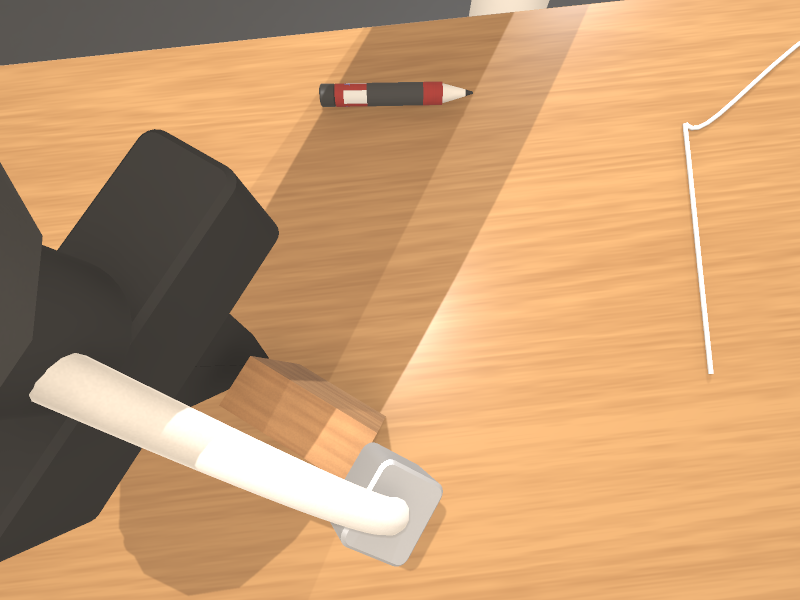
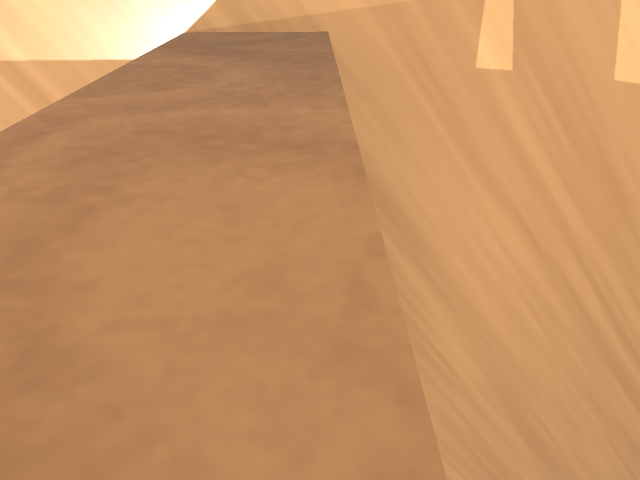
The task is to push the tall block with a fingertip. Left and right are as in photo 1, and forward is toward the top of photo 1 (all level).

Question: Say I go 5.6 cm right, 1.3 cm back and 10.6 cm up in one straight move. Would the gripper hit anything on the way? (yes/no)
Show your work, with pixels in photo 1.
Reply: Path of the gripper's tip: (255, 361) to (306, 382)
Height above the table: 0.7 cm to 11.3 cm
After 3.4 cm, a finger hits the tall block at (240, 371).
Answer: yes
